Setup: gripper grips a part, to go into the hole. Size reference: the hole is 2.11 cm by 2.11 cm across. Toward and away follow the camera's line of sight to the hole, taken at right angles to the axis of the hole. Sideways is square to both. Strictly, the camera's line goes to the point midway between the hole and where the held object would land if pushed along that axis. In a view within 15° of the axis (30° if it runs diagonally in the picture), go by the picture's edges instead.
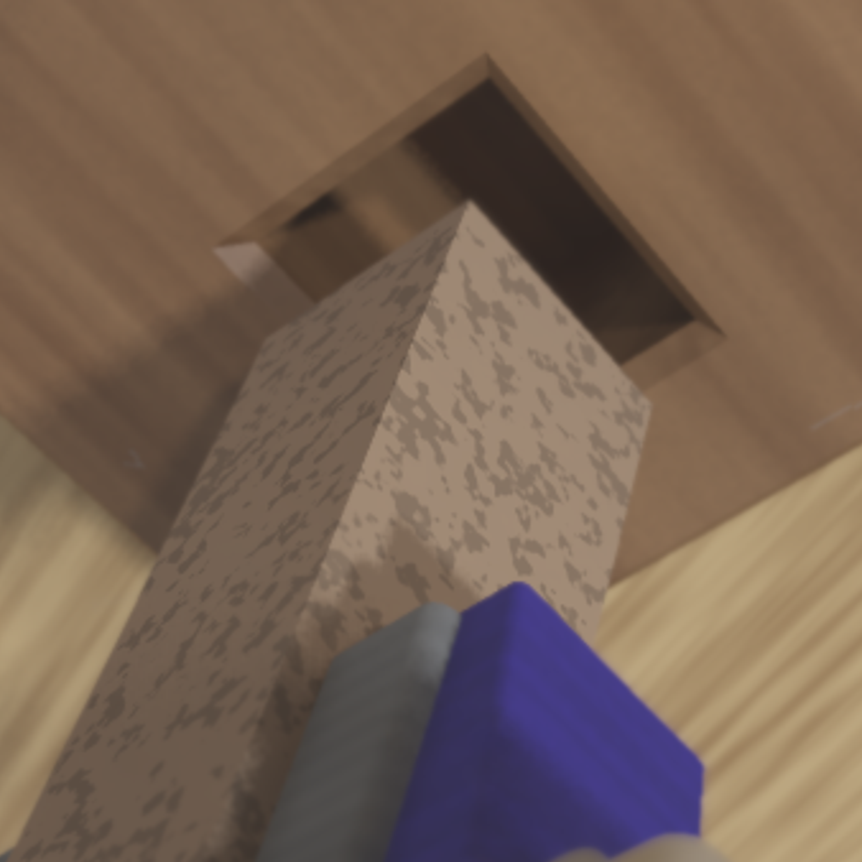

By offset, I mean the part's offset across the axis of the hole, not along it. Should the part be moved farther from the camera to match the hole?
Yes
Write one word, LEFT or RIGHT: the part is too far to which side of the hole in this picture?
RIGHT
